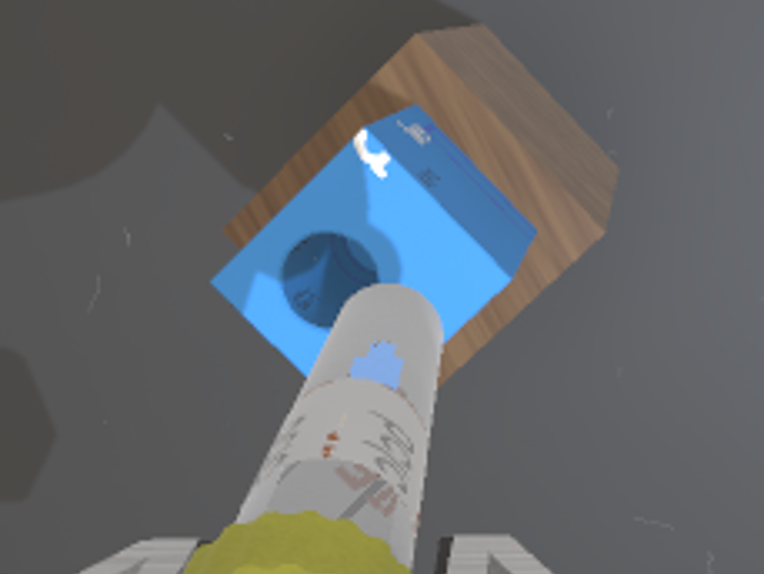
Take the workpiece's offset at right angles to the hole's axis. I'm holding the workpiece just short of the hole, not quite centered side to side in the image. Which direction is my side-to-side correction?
Leftward.
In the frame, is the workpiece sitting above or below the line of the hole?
Below
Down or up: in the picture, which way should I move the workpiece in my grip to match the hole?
up
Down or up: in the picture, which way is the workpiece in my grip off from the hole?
down
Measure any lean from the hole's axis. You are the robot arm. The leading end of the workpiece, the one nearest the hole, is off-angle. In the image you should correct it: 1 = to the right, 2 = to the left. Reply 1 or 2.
1
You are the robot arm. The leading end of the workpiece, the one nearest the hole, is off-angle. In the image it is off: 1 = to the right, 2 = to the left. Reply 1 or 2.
2
